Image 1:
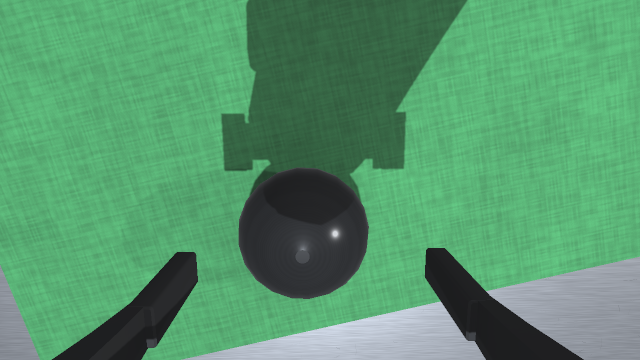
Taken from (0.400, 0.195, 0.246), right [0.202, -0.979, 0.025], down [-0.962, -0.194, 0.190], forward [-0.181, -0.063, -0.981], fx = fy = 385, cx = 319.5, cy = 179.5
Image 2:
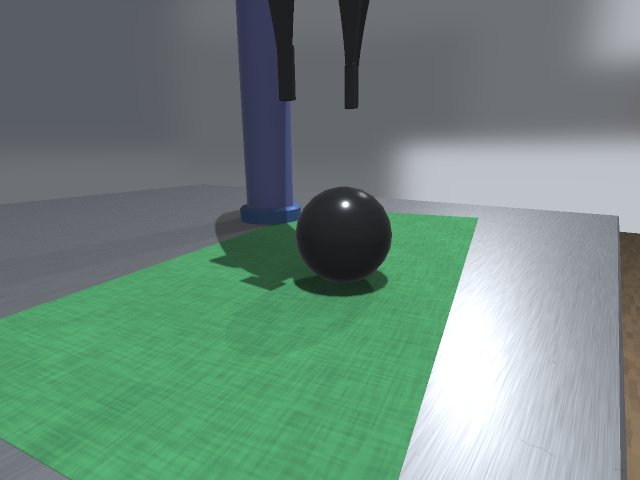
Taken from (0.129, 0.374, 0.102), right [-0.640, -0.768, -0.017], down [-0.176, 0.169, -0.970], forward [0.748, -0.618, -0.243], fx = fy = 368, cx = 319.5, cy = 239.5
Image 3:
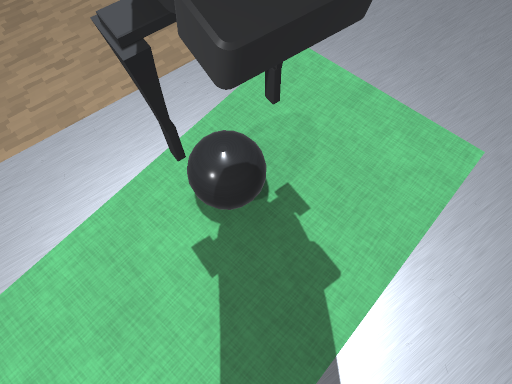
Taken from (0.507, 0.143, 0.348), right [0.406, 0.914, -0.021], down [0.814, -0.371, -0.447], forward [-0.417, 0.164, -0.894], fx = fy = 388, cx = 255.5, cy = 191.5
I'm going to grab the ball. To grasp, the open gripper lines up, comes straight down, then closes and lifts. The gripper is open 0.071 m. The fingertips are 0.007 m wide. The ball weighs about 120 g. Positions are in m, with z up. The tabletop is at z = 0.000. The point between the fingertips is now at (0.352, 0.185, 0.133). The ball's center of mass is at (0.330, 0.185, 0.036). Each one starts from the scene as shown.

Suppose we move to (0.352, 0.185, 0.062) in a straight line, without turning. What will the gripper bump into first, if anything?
Nothing

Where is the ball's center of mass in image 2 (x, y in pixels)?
(343, 234)

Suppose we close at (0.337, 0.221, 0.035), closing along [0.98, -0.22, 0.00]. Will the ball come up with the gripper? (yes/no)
no

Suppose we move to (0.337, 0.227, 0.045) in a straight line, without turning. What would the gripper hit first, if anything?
The ball

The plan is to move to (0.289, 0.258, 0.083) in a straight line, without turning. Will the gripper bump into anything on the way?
No
